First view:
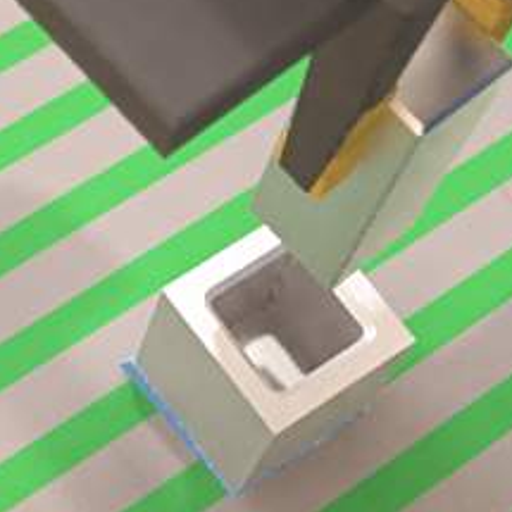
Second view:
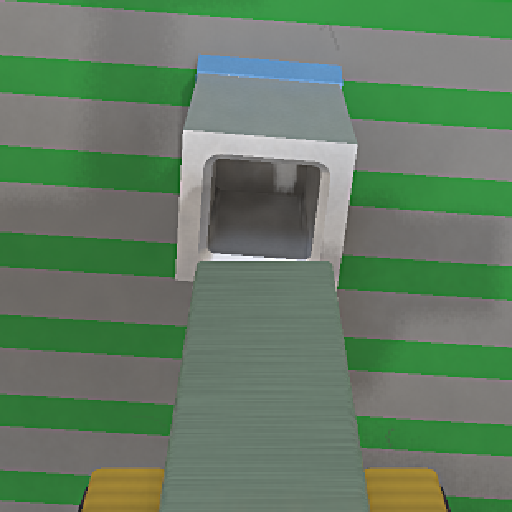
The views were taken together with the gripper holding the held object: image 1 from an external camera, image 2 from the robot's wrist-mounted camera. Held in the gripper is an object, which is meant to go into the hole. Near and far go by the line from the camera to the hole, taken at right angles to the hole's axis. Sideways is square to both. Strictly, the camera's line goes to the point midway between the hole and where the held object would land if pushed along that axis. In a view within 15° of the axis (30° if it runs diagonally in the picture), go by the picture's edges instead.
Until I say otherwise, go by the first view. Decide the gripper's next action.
Turn the object 5 degrees clockwise, as seen from its tail end. Shift the object 2 mm to the right and 1 mm toward the viewer. Then push it straight in.
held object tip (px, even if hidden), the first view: [328, 217]
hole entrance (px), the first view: [289, 314]
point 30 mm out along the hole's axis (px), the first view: [334, 235]
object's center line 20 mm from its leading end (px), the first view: [363, 154]
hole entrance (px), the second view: [263, 214]
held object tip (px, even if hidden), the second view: [264, 314]
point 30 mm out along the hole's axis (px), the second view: [262, 317]
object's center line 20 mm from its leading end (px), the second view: [264, 422]
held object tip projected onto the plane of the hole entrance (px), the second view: [264, 203]
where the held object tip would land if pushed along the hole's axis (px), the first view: [281, 304]

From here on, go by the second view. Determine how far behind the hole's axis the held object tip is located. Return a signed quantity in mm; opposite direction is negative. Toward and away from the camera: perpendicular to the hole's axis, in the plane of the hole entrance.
-2

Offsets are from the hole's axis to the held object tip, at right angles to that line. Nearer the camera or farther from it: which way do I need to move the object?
Farther from it.
